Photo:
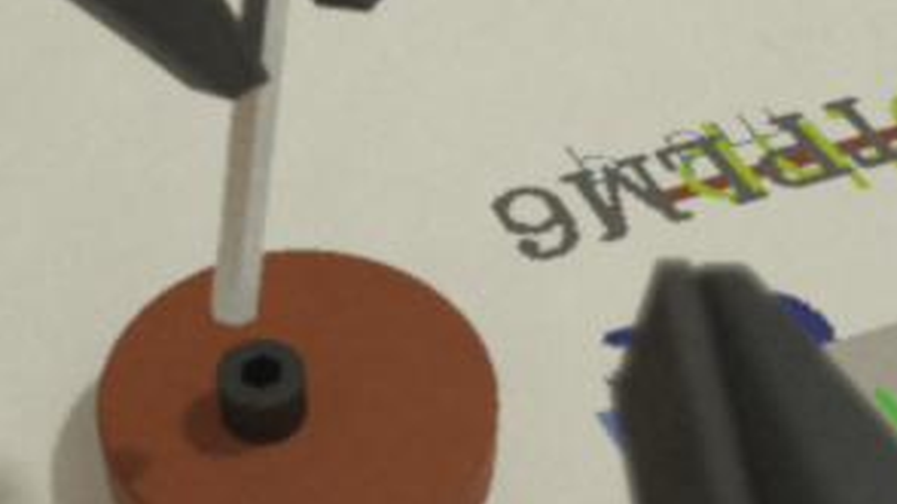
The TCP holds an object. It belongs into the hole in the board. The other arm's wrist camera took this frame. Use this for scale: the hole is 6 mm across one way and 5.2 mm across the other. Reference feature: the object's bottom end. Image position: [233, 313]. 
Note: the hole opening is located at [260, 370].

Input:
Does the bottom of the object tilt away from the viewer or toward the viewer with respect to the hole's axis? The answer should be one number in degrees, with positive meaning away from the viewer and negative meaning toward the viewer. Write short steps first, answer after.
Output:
If it were straight, the object would be seen about 43° from end-on
It's seen about 54° from end-on
Its back end leans 54 - 43 = 11° away from the viewer, so its bottom points toward the viewer
Answer: -11
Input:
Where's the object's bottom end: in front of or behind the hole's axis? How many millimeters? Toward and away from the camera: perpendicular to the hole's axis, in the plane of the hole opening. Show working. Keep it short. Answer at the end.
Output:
Bottom at [233, 313], hole at [260, 370]
Gap along the axis ≈ 13.7 mm
Pushed straight in, it lands at [240, 389]
Its miss has a component of 17.9 px toward the viewer
Scale that way ≈ 6.18 px/mm
Offset = 17.9 / 6.18 = 2.9 mm
Answer: in front, 2.9 mm
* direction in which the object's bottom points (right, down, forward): [-0.07, 0.86, 0.51]
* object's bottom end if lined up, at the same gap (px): [254, 294]
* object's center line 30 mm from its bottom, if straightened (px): [215, 119]
